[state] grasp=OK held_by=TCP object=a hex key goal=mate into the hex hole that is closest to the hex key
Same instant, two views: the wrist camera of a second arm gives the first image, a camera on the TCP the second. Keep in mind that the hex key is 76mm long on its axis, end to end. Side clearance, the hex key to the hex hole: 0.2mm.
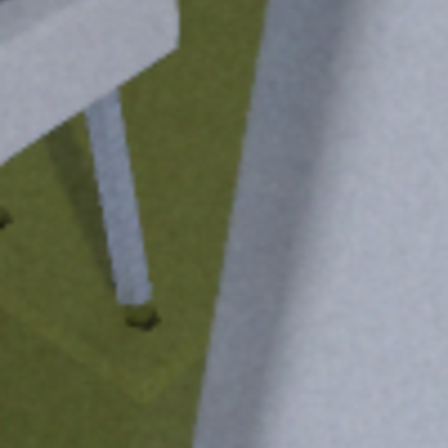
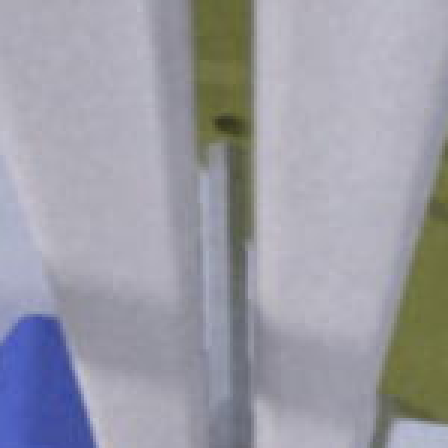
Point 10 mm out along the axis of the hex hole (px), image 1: (161, 246)
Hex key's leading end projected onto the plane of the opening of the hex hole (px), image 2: (234, 119)
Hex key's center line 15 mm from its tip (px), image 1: (114, 181)
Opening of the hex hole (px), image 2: (233, 127)
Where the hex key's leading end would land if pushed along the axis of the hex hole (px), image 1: (127, 319)
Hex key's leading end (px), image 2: (225, 152)
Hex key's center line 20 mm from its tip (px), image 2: (229, 331)
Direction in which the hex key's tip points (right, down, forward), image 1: [0.12, 0.68, 0.72]

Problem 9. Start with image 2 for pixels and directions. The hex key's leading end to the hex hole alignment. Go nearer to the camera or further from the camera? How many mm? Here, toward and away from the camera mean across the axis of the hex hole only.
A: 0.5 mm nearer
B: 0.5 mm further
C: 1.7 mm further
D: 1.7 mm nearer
C

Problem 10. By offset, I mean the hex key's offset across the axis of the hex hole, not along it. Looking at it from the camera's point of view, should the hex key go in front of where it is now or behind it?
behind

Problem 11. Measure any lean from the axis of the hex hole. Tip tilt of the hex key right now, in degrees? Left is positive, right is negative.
+13°

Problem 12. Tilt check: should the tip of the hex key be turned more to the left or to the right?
right

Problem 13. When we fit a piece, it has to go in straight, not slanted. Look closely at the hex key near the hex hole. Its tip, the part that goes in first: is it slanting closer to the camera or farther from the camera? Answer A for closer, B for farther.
B

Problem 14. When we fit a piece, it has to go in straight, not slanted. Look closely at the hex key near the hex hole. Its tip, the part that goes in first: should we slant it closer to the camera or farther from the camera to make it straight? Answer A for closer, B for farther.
A

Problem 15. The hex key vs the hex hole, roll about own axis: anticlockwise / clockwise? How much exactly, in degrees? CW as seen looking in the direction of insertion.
Hard to tell from this view: probably between 37 degrees clockwise and 4 degrees clockwise. I'd look again from closer, or from another side.
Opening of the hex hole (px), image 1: (140, 316)
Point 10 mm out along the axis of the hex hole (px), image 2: (206, 222)
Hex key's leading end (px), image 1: (134, 296)
